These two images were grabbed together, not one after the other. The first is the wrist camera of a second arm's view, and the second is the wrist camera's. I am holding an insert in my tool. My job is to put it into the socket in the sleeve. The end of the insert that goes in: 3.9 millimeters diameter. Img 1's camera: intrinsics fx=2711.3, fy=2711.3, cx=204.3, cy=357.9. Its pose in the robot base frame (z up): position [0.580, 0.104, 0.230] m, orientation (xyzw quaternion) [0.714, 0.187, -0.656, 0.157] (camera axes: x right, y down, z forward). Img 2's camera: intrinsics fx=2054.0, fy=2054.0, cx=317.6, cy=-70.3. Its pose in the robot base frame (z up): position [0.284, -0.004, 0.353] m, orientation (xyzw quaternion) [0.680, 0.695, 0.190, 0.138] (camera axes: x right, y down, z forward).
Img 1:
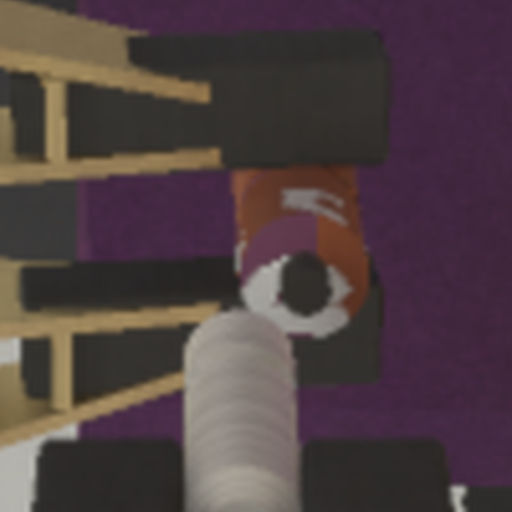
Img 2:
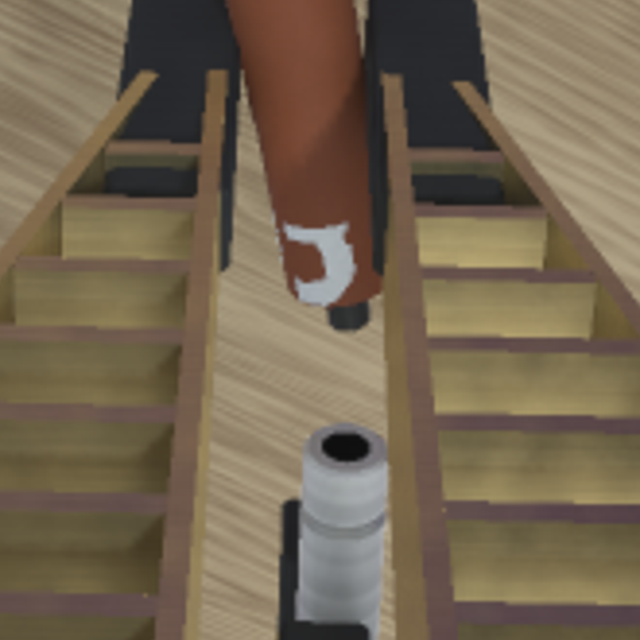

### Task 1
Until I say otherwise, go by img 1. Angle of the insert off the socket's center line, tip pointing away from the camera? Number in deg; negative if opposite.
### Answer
-11
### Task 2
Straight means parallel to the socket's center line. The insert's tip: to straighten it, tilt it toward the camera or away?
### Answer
Away, by 11°.
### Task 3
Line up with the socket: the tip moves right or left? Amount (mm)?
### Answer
5.2 mm left
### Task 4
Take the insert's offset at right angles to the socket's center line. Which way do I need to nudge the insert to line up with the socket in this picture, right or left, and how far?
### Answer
Left, 5.2 mm
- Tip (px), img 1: x=306, y=292
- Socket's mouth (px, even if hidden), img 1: x=238, y=355
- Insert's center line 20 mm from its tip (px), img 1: x=299, y=227
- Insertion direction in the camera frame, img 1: [0.00, 0.47, -0.88]
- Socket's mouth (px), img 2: x=346, y=446
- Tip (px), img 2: x=350, y=320
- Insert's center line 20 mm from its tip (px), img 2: x=314, y=126
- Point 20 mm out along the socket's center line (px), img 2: x=355, y=255
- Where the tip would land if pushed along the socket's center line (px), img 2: x=346, y=412
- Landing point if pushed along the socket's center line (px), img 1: x=310, y=355
